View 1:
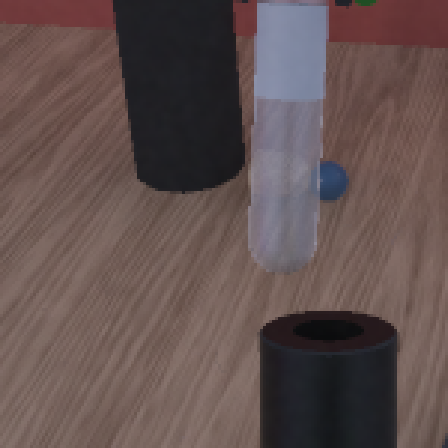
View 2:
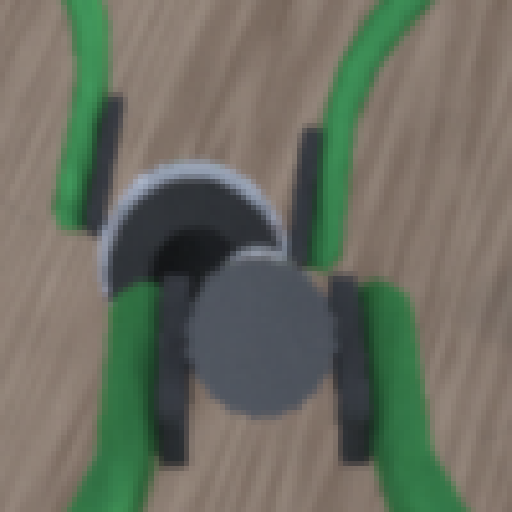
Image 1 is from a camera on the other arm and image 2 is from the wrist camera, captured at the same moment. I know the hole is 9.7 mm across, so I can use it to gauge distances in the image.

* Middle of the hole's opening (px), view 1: (328, 329)
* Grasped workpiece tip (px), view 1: (281, 272)
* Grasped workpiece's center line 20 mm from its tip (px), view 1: (287, 125)
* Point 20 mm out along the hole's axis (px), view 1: (328, 184)
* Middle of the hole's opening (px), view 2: (196, 275)
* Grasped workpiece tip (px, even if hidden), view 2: (260, 293)
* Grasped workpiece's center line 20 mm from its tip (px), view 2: (260, 308)
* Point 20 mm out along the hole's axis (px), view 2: (199, 291)
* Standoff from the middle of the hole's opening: 8.0 mm
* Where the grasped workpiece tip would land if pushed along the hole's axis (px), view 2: (256, 286)
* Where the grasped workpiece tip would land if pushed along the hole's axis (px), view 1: (281, 329)

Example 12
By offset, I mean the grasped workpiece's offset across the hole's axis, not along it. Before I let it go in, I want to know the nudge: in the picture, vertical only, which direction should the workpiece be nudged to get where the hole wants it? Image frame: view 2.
Up

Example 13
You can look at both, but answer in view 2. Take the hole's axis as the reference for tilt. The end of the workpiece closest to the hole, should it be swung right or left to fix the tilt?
It should be swung left.

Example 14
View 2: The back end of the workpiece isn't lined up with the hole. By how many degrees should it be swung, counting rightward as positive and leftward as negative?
+2.6°

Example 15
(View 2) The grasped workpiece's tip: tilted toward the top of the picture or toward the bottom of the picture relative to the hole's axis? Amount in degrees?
0.9° down

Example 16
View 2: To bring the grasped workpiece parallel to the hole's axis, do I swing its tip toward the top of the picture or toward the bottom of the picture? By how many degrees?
0.9° up

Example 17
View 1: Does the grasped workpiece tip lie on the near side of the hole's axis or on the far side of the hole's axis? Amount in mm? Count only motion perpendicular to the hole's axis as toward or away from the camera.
0.3 mm to the far side
